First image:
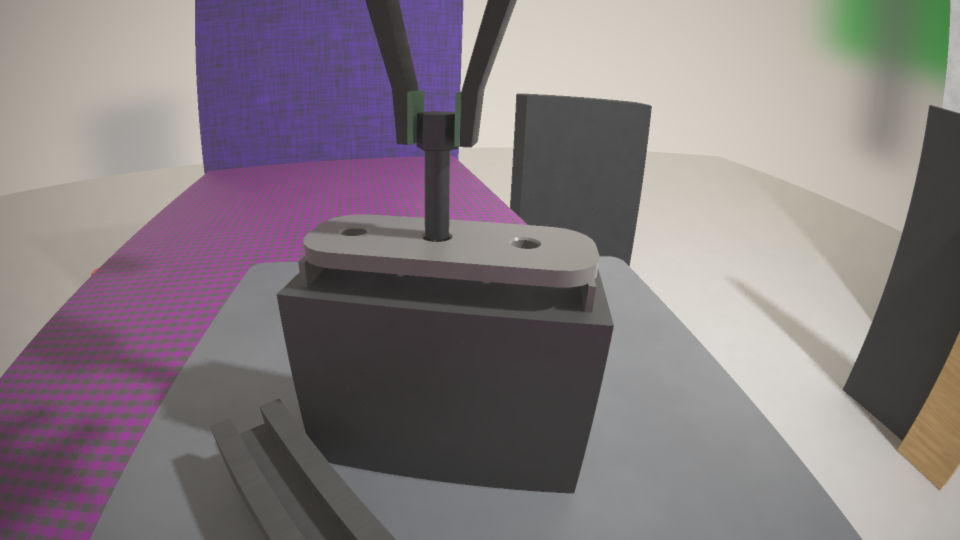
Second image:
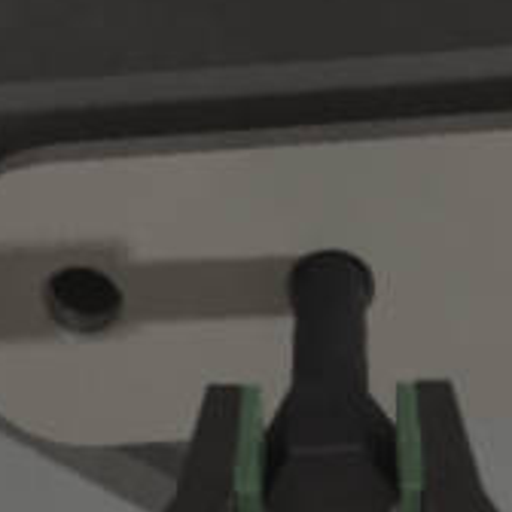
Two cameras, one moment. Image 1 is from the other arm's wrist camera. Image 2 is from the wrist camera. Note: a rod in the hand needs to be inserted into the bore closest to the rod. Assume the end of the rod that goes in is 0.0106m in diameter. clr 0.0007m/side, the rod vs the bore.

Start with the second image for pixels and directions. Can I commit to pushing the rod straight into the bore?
Yes. It's lined up and straight, so slide it straight in.
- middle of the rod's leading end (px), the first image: [437, 235]
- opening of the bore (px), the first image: [436, 236]
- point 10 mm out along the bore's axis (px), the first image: [436, 214]
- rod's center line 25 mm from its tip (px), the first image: [437, 179]
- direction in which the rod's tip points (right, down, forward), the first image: [-0.03, 0.91, 0.41]
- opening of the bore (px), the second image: [330, 287]
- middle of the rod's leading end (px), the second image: [330, 285]
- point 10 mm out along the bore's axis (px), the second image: [330, 321]
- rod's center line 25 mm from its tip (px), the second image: [330, 374]
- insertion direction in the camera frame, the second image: [0.00, -0.48, 0.88]
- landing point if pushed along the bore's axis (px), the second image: [330, 285]
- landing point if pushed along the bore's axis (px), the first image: [436, 235]
